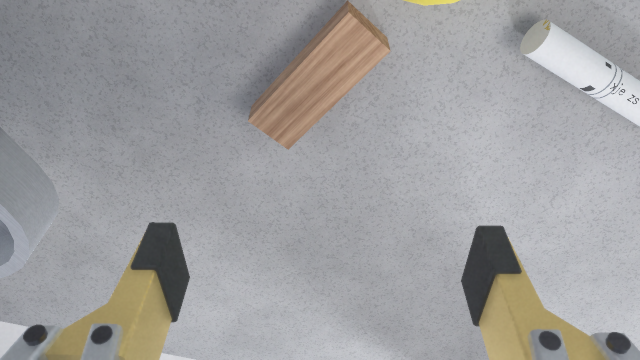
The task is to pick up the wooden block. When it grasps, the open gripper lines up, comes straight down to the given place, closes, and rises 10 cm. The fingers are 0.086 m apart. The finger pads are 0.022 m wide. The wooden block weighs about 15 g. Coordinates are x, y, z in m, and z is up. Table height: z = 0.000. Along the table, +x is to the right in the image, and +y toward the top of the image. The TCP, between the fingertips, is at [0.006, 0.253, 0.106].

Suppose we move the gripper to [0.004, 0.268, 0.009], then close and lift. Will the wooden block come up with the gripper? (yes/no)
yes
